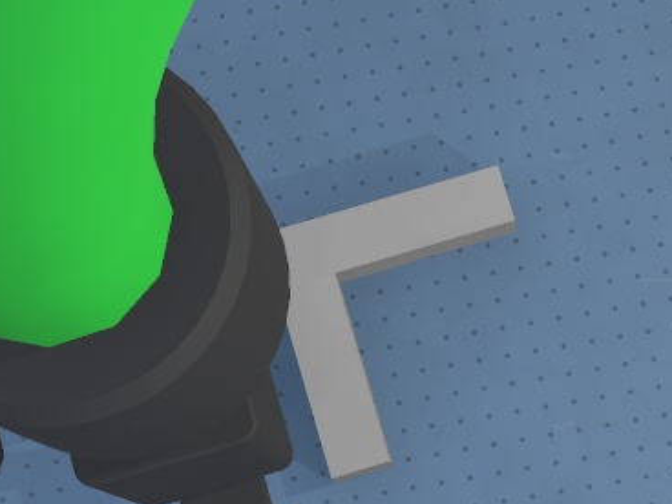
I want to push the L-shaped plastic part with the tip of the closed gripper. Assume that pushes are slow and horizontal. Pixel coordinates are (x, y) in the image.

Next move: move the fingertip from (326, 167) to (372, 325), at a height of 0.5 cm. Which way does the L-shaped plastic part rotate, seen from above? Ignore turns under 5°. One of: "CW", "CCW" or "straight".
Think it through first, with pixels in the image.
In the image, it goes mostly down.
The center of mass is at (365, 297).
The push's line passes through the center of mass.
Pushing down, through the center of mass, slides it with almost no turn.
Answer: straight
